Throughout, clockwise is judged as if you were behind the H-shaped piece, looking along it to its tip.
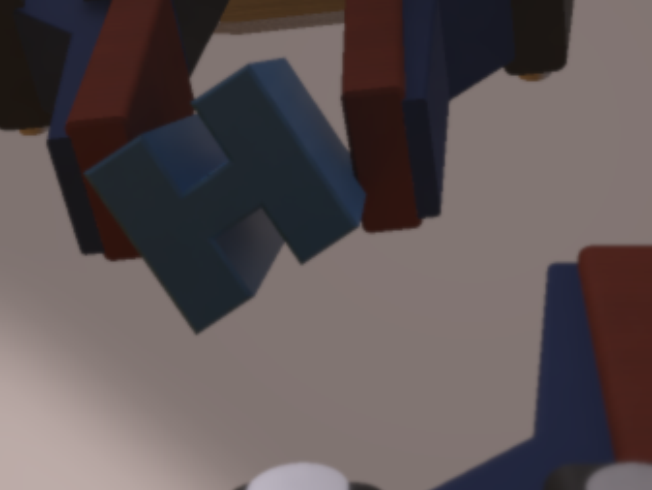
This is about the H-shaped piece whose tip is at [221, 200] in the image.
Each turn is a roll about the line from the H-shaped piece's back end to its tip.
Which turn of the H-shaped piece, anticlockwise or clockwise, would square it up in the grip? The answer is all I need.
Anticlockwise

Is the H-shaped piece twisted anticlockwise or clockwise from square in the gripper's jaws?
Clockwise
